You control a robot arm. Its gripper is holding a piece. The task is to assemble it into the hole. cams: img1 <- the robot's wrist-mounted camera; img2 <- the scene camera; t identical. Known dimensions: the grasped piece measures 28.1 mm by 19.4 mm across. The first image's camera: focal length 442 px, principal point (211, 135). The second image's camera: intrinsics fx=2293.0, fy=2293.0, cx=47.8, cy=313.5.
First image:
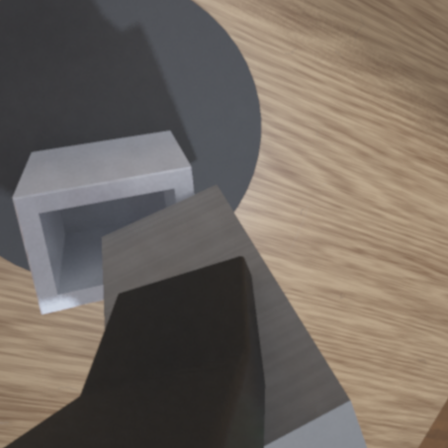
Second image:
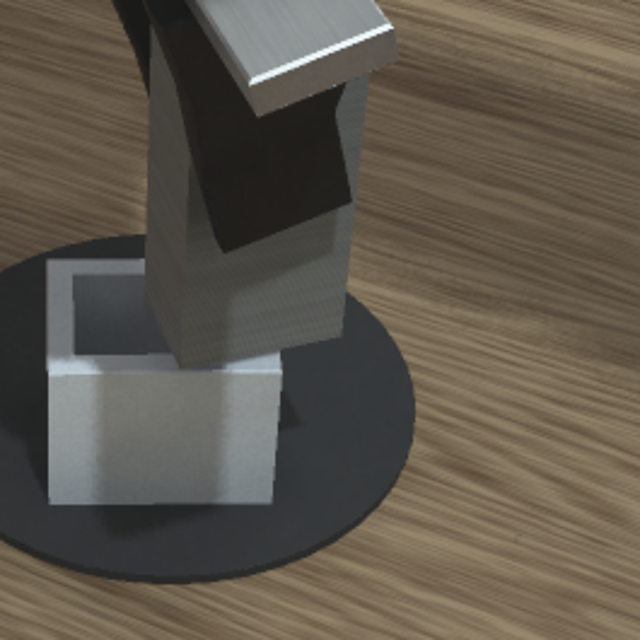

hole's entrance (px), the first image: (115, 241)
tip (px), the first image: (175, 243)
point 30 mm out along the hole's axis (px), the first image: (123, 332)
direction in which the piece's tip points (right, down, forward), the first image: [-0.24, -0.31, 0.92]
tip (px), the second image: (241, 314)
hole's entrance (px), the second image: (161, 313)
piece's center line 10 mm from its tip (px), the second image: (244, 270)
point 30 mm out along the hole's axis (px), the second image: (165, 171)
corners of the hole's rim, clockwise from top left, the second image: (72, 274), (244, 272), (253, 353), (74, 355)
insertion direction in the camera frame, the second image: [0.01, 0.76, 0.65]
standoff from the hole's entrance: 1.7 mm
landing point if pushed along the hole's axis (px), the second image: (241, 322)
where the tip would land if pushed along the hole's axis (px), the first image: (174, 239)

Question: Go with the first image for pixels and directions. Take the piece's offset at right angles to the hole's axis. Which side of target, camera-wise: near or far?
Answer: Far.

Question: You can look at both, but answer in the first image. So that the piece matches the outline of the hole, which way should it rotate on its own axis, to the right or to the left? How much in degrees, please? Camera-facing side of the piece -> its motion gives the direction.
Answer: 16° right

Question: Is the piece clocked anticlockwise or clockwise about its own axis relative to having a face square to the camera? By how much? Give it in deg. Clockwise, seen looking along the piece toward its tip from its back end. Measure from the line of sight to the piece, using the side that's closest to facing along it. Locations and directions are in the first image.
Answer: 7° anticlockwise

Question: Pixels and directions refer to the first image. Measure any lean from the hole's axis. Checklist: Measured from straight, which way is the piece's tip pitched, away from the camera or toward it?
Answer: The tip is pitched 2° toward the camera.

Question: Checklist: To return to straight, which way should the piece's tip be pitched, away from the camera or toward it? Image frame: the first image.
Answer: The tip should be pitched 2° away from the camera.

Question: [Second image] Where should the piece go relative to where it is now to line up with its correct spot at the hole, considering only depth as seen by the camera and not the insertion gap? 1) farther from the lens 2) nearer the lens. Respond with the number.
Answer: 1

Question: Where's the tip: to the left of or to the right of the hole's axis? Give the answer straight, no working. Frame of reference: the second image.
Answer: right
